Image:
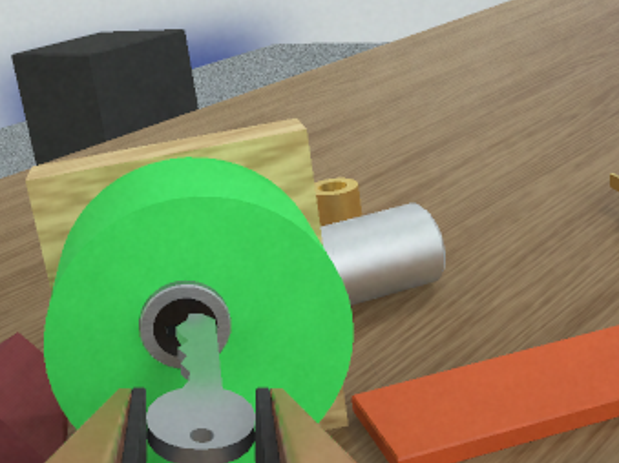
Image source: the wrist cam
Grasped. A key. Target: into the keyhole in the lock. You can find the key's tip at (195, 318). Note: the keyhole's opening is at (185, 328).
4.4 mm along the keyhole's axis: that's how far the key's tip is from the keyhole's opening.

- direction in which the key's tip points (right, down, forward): [-0.03, -0.27, 0.96]
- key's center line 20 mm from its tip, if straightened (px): (202, 363)
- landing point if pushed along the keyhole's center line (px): (193, 309)
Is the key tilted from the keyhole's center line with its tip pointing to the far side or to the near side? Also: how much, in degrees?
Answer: 1° to the near side
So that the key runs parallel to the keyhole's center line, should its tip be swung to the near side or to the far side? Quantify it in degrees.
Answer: 1° to the far side
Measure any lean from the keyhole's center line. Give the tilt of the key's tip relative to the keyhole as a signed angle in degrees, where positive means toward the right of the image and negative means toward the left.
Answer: +3°
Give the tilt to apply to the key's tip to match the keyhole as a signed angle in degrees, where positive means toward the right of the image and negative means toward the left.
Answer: -3°
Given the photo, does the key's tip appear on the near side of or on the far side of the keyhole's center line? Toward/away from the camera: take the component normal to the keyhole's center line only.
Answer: near side
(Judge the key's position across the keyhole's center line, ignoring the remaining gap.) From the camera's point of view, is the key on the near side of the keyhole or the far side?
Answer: The near side.
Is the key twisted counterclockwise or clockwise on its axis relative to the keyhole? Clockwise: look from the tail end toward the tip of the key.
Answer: clockwise
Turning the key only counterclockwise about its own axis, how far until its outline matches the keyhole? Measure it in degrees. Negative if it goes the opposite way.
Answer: +10
